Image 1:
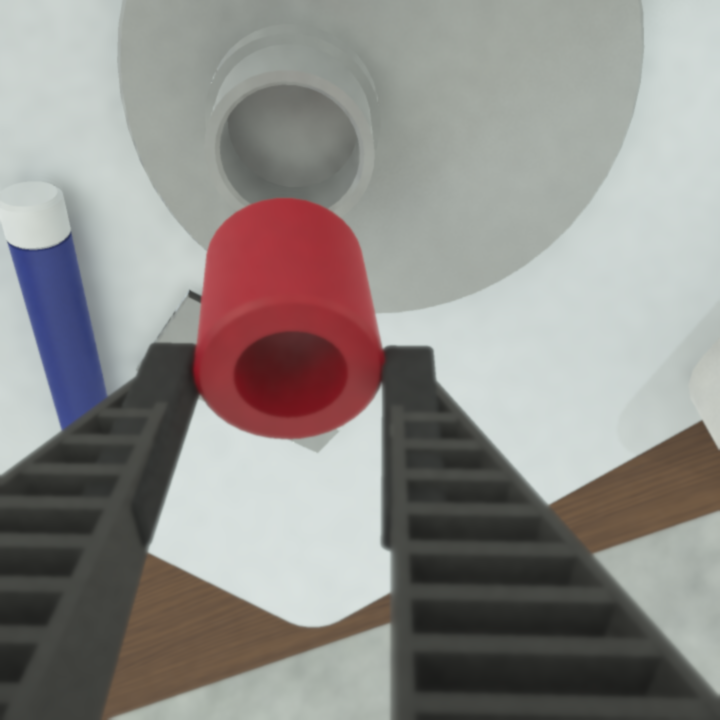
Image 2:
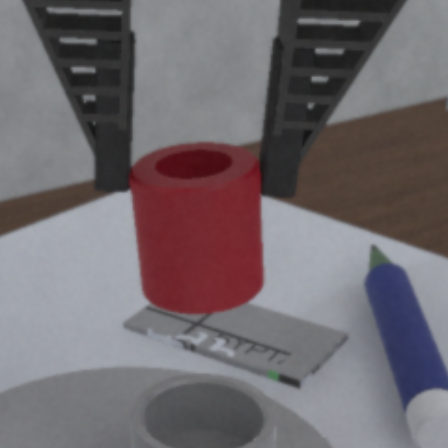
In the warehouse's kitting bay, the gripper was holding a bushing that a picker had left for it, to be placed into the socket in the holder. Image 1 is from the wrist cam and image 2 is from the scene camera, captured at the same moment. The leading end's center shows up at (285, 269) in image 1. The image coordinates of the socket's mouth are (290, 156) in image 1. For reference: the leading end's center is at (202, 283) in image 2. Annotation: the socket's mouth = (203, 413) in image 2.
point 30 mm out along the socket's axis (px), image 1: (281, 234)
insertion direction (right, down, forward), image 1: [-0.03, -0.64, 0.77]
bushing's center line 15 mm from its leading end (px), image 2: (198, 221)
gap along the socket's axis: 29.9 mm
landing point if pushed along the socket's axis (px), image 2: (201, 396)
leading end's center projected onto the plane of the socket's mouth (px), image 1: (292, 189)
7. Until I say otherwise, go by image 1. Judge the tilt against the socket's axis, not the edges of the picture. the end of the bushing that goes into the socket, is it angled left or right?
left
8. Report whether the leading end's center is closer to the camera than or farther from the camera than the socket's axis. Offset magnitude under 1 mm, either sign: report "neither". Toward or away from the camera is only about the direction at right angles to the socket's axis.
farther
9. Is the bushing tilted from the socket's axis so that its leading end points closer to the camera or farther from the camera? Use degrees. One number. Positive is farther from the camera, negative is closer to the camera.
+1
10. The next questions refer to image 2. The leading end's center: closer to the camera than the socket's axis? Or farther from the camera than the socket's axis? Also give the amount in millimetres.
6.9 mm farther
